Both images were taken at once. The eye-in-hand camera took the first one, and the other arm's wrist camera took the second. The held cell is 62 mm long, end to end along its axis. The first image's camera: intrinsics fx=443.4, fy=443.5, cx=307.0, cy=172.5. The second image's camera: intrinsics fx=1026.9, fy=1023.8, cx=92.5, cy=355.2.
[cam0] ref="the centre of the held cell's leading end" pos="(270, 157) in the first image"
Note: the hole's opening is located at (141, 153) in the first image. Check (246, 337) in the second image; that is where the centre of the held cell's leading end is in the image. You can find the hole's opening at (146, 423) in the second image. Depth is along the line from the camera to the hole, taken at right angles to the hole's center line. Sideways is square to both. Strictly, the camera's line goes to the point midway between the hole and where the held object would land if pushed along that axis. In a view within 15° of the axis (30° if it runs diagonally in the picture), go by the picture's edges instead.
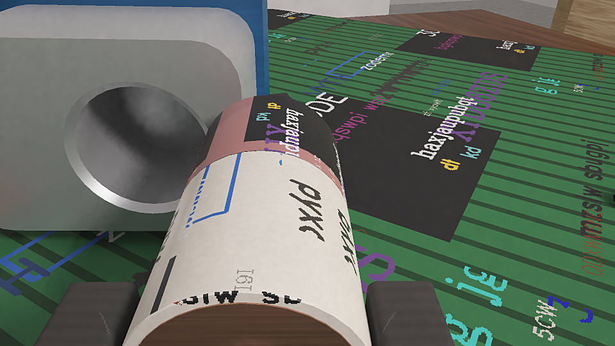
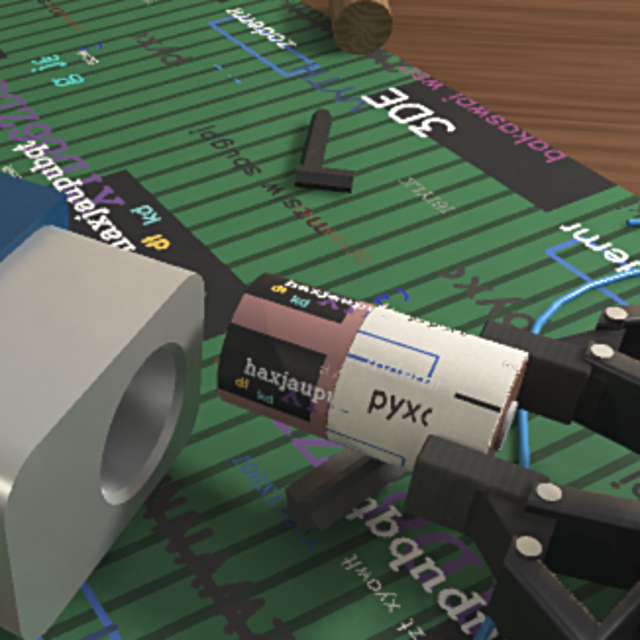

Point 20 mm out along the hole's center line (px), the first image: (114, 195)
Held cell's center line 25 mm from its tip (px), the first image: (264, 218)
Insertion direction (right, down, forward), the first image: [-0.02, -0.51, 0.86]
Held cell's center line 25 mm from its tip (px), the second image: (344, 371)
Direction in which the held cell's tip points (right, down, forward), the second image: [-0.85, -0.32, 0.42]
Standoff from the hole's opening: 8 mm
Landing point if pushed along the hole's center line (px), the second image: (216, 326)
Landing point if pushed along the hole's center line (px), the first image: (272, 143)

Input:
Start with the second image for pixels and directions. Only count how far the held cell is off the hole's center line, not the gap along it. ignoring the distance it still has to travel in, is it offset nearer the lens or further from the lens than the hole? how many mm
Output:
further from the lens, 22 mm

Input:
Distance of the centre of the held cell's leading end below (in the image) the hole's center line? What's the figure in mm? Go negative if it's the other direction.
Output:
-27

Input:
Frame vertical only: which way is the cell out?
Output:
Toward the top

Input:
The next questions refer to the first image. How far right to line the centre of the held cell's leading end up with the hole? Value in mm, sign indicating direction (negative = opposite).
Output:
-31

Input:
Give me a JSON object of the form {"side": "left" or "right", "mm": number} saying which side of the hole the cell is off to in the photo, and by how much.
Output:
{"side": "right", "mm": 31}
